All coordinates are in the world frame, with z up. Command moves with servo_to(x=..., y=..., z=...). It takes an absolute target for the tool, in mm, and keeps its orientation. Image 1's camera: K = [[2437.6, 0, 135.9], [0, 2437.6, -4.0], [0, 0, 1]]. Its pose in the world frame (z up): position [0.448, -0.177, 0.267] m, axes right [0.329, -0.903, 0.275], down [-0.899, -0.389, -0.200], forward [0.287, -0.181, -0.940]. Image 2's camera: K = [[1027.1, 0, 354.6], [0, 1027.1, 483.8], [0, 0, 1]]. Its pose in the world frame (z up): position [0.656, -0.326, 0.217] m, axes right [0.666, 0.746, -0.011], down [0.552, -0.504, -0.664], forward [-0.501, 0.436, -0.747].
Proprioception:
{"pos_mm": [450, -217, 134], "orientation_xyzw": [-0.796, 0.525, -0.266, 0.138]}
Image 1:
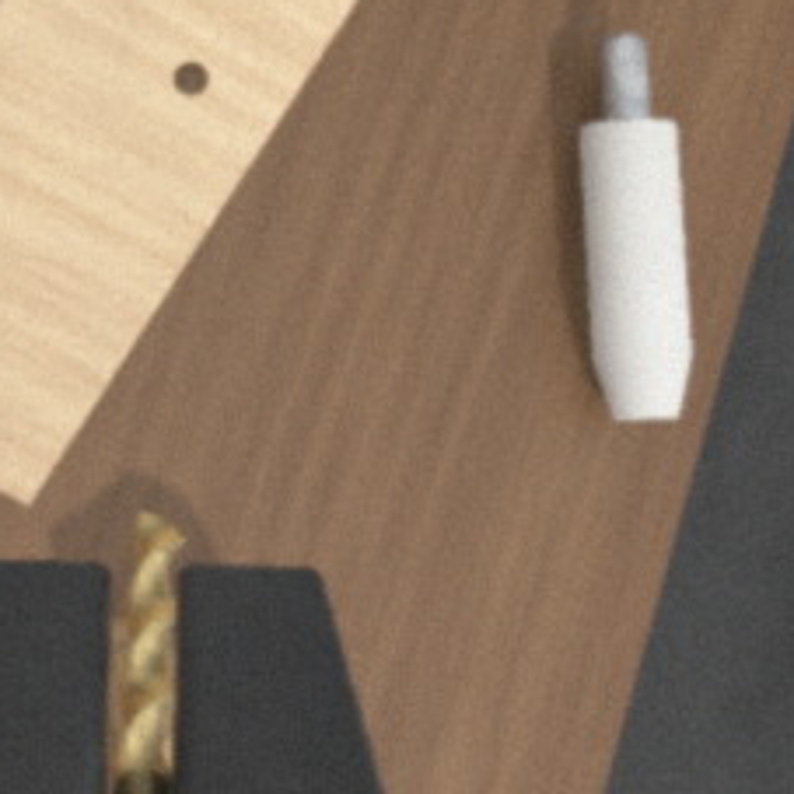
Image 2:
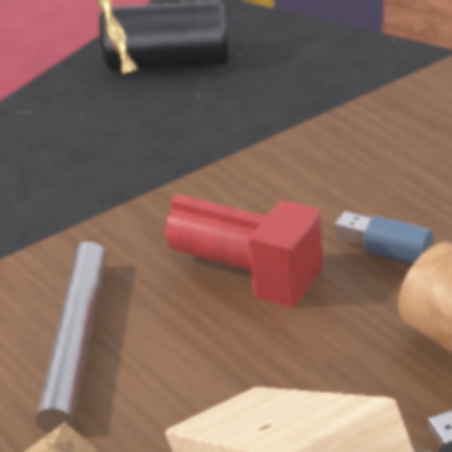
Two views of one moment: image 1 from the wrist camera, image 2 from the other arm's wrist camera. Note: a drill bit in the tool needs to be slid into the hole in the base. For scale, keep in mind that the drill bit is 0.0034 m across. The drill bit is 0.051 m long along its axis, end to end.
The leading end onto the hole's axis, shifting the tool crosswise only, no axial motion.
servo_to(x=450, y=-220, z=134)
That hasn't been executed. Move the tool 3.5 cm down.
servo_to(x=450, y=-217, z=99)
